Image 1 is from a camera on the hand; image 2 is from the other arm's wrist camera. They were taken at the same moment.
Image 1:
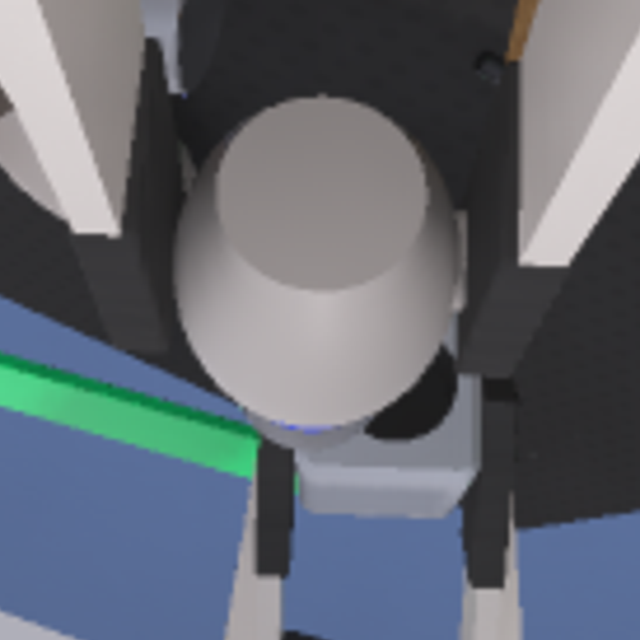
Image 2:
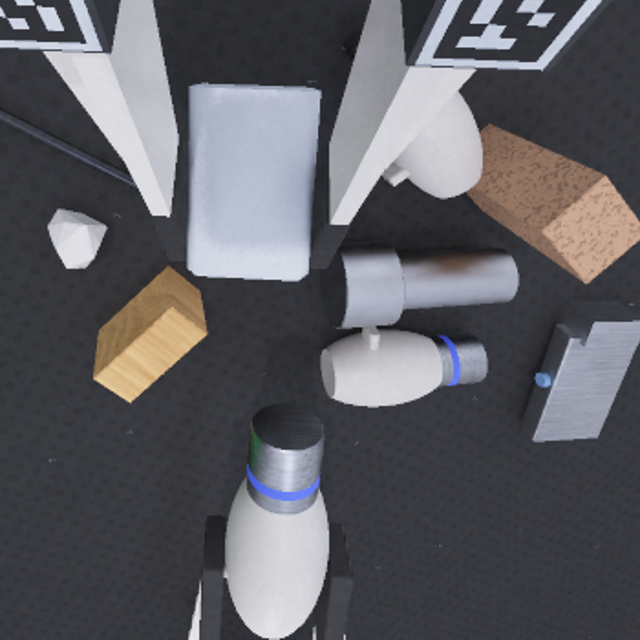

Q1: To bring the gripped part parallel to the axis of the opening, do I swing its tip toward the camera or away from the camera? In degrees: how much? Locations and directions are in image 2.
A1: away, 2 deg
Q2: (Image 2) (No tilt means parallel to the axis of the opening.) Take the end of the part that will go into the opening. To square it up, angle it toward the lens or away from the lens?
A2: Away from the lens
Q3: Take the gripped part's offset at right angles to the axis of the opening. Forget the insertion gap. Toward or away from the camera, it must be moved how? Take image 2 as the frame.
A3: Away from the camera
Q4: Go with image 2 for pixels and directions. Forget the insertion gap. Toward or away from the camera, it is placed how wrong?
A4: Too much toward the camera
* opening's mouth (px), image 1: (395, 379)
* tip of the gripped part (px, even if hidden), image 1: (308, 376)
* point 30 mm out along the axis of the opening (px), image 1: (404, 339)
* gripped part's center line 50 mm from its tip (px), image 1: (316, 267)
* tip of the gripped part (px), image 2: (287, 425)
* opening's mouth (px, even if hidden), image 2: (245, 258)
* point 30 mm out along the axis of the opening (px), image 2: (241, 346)
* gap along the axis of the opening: 50 mm
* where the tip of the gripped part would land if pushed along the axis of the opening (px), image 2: (297, 274)
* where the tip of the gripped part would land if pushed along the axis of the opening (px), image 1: (310, 436)
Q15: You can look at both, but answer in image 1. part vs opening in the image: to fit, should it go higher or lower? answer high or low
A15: high
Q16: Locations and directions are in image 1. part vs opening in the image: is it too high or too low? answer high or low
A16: low
